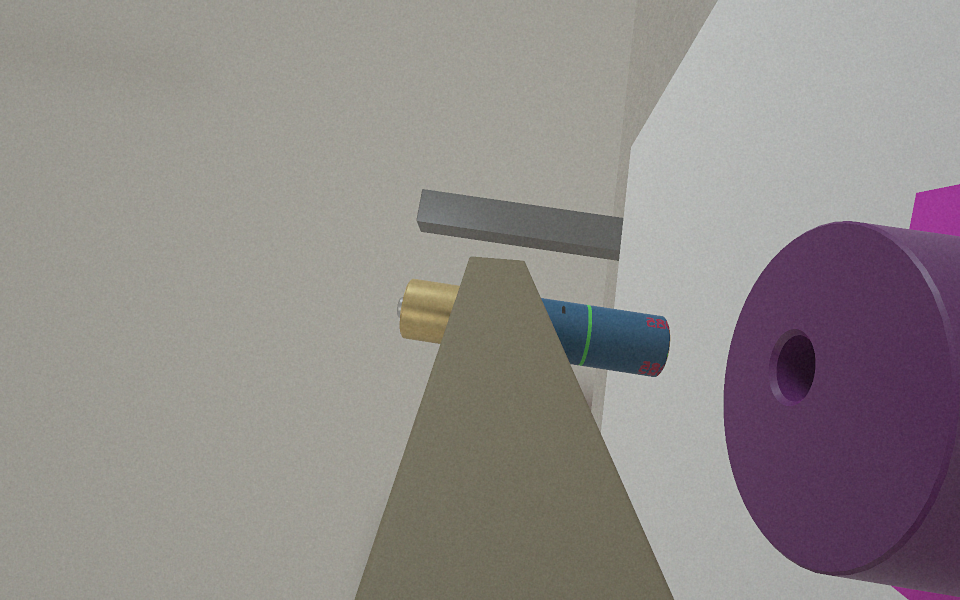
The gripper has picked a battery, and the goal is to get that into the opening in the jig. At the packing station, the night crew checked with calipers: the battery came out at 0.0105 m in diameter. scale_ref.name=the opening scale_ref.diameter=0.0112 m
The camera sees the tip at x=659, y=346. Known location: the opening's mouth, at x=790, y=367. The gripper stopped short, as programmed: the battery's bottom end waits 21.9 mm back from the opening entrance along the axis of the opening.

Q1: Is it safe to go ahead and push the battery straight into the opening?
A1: Yes. It's lined up and straight, so push it straight in.

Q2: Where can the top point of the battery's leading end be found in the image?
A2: x=663, y=317

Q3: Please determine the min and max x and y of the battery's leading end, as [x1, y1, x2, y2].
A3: [649, 317, 671, 376]

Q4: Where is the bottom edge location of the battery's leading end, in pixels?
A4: x=655, y=376

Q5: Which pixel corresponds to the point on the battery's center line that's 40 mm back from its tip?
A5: x=429, y=311

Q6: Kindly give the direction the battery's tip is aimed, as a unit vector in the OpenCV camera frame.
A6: [0.99, 0.15, -0.03]

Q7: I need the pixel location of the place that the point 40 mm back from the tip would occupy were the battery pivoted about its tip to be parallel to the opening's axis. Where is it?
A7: x=429, y=311

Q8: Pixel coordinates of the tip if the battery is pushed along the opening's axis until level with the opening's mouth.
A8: x=789, y=366

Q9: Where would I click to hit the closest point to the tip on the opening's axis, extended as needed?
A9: x=660, y=347

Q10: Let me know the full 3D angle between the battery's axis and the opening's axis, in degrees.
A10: 0°

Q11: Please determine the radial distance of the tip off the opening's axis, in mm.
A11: 0 mm
